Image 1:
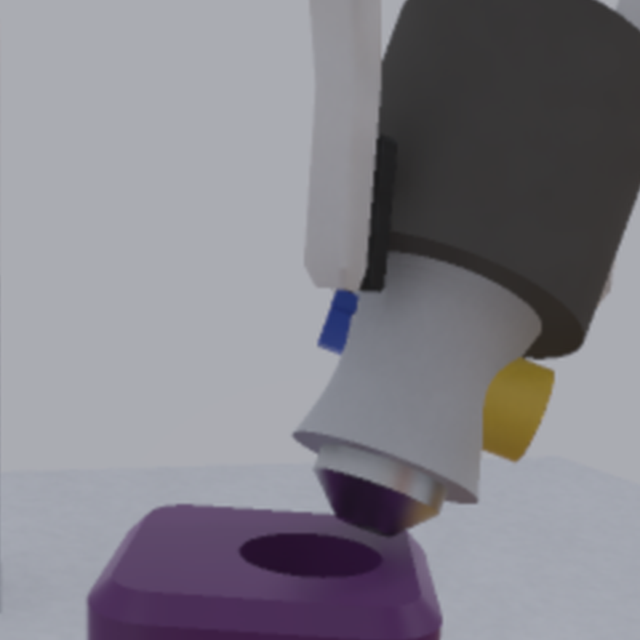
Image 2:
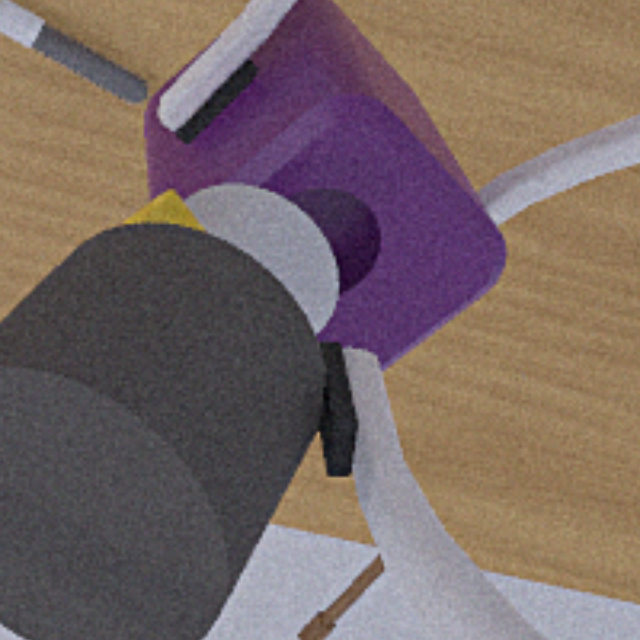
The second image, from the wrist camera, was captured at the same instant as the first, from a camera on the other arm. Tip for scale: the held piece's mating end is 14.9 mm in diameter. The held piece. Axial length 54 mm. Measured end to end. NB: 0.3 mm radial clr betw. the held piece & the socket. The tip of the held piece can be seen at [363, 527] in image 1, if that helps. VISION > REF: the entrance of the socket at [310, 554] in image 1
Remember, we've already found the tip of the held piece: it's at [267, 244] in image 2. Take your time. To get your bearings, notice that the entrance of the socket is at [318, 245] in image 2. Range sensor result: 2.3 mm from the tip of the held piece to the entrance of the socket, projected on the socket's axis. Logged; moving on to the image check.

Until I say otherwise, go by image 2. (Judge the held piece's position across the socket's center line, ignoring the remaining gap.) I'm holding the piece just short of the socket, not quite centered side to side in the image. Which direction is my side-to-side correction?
Rightward.
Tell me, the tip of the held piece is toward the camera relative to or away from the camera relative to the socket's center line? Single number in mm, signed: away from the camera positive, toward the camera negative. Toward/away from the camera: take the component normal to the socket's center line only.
-3.3
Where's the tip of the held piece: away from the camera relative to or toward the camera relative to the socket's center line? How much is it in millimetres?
toward, 3.3 mm
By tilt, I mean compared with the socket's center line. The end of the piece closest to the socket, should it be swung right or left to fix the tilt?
It should be swung left.
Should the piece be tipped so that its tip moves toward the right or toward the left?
Its tip should move toward the left.
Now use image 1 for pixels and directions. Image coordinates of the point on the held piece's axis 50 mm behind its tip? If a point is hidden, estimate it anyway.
[519, 101]
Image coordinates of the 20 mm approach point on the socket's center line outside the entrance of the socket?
[323, 365]
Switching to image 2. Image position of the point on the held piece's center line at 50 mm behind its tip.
[76, 498]
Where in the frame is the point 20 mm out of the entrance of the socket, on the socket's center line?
[346, 330]
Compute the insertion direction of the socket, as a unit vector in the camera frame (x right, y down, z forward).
[-0.06, -0.45, 0.89]
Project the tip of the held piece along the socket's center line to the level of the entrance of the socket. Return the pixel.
[265, 235]
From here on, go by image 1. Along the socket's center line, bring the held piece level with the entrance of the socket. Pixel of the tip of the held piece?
[361, 546]
